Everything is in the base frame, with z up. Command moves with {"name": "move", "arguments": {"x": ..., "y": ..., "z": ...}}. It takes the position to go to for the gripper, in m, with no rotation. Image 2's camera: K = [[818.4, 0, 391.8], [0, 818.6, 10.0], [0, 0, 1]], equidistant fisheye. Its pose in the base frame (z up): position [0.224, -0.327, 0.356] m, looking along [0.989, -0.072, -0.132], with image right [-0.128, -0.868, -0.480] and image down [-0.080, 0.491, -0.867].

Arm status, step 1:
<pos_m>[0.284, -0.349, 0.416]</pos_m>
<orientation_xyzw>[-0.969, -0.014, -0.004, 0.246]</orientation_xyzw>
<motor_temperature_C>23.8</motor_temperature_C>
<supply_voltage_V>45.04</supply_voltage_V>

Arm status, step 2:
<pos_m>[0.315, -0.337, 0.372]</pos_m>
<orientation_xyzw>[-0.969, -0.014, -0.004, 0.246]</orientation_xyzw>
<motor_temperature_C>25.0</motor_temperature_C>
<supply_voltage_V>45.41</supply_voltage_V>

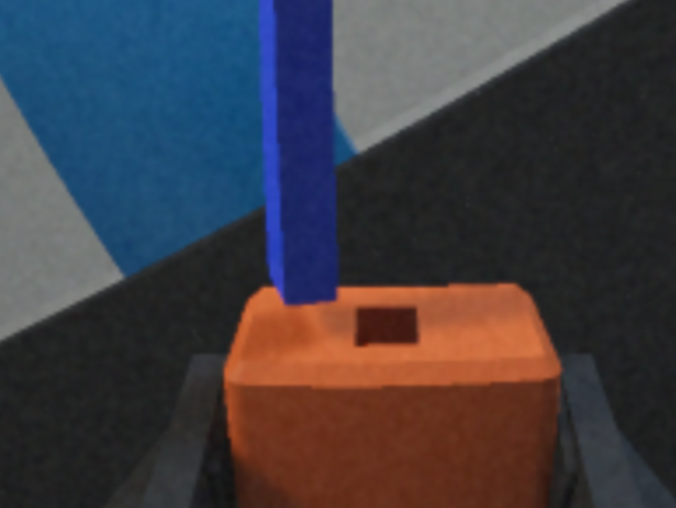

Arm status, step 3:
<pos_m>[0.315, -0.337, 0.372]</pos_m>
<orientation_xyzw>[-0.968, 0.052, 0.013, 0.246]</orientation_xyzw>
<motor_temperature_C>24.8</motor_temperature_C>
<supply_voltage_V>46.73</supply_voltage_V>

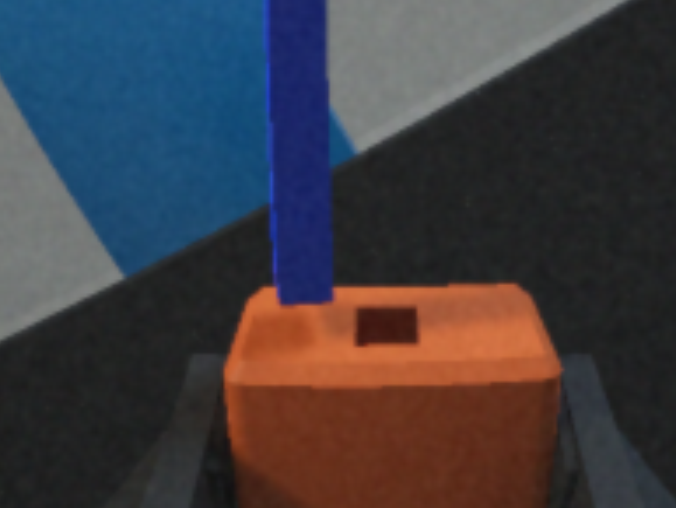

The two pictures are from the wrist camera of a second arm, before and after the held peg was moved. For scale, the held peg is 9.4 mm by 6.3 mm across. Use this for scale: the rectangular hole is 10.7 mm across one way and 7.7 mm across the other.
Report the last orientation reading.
[-0.968, 0.052, 0.013, 0.246]
